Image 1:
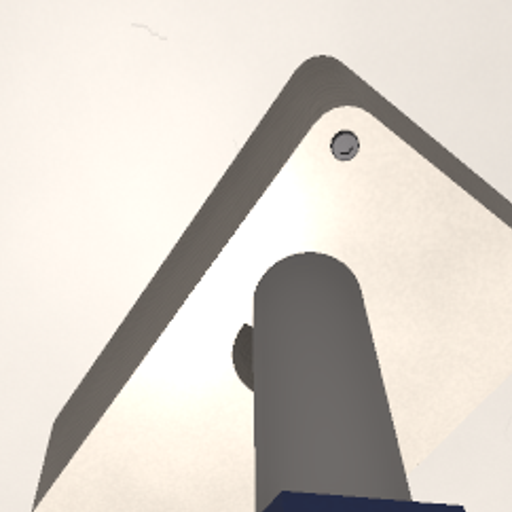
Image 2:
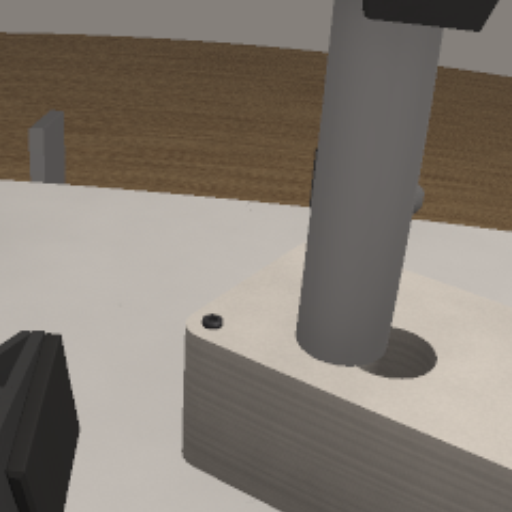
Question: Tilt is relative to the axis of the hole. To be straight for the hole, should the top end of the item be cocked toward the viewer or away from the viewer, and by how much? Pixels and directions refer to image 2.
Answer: Away from the viewer, 2°

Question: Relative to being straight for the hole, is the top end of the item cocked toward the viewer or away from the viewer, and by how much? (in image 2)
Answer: Toward the viewer, 2°

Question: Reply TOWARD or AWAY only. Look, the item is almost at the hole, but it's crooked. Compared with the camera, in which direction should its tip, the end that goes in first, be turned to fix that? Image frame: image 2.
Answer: TOWARD

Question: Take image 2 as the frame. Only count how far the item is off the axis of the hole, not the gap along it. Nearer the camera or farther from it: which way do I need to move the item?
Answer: Nearer the camera.

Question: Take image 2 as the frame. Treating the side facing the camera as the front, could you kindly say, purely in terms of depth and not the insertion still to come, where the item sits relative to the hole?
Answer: Behind it

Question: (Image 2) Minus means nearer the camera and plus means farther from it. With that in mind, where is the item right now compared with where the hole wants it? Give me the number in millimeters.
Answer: +1 mm

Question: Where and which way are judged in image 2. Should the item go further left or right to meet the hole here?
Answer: right
